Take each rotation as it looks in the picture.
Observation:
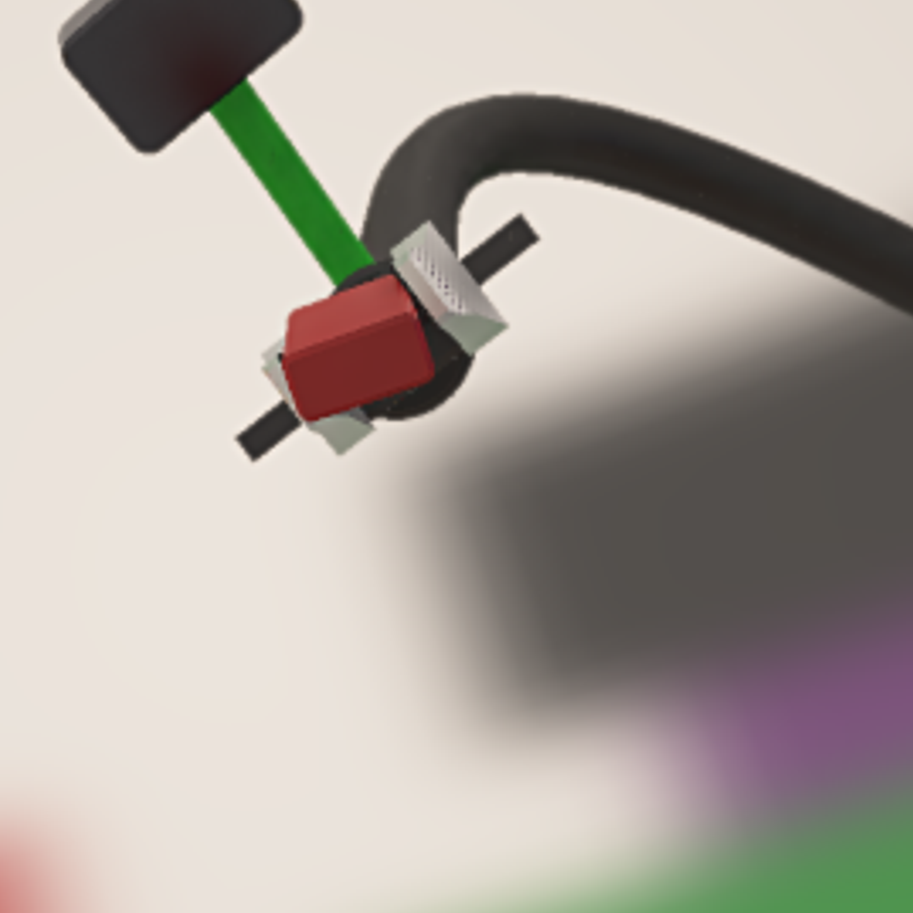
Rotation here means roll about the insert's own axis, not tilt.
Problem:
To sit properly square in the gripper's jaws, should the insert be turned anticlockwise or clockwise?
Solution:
anticlockwise
